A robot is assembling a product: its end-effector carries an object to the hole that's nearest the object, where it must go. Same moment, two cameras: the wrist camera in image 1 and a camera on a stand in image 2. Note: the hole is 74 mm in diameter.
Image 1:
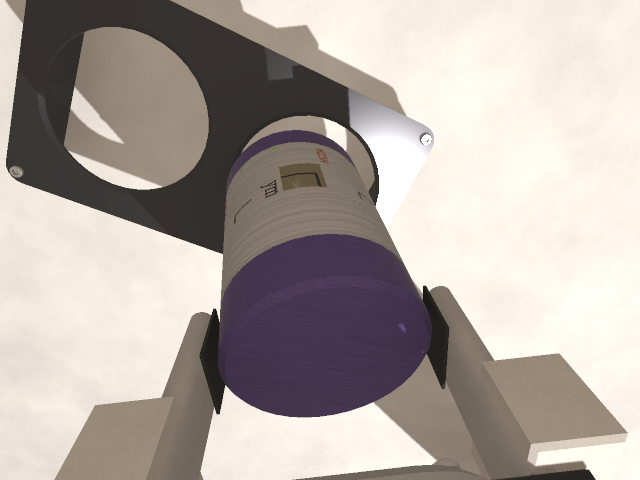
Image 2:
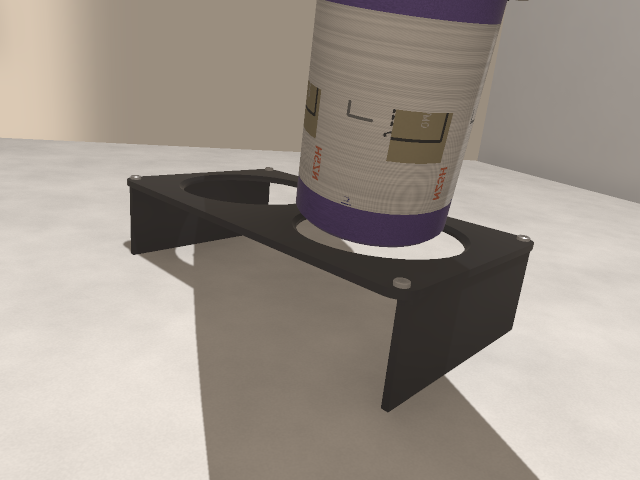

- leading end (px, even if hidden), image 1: (293, 191)
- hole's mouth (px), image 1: (305, 189)
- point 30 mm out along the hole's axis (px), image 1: (307, 211)
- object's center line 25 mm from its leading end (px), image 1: (299, 219)
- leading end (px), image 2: (369, 211)
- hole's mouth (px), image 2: (379, 229)
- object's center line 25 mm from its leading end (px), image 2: (379, 157)
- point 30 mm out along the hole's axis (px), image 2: (389, 161)
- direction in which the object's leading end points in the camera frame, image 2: [-0.12, 0.86, 0.49]
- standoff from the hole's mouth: 6.8 mm
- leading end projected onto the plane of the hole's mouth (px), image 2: (367, 226)
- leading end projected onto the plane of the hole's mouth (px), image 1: (293, 187)
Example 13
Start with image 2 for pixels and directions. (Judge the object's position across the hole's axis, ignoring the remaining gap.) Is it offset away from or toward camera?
Away
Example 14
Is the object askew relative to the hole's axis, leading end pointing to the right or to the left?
left
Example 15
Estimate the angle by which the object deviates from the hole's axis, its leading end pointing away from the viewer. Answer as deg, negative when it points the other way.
+12
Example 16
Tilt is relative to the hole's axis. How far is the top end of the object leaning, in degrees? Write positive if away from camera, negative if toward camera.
-12°
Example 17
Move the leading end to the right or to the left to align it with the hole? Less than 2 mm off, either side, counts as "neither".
right
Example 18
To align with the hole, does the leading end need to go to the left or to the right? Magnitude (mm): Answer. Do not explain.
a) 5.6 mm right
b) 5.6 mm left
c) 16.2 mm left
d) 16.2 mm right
a
